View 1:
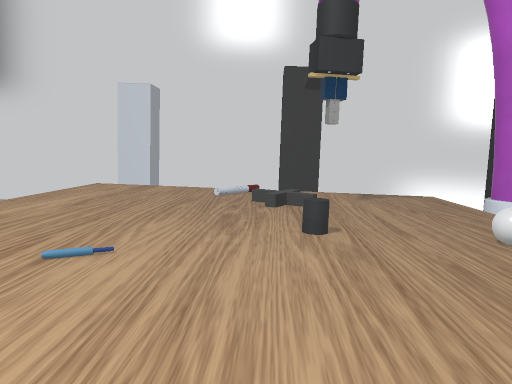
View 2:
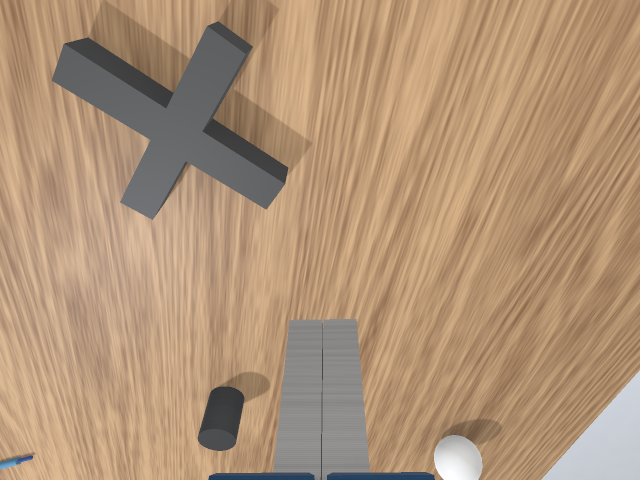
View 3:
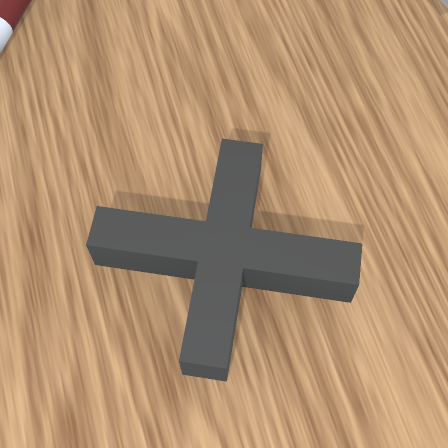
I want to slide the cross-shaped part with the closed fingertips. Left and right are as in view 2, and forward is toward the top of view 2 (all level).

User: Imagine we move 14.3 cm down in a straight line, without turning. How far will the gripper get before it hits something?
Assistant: All the way
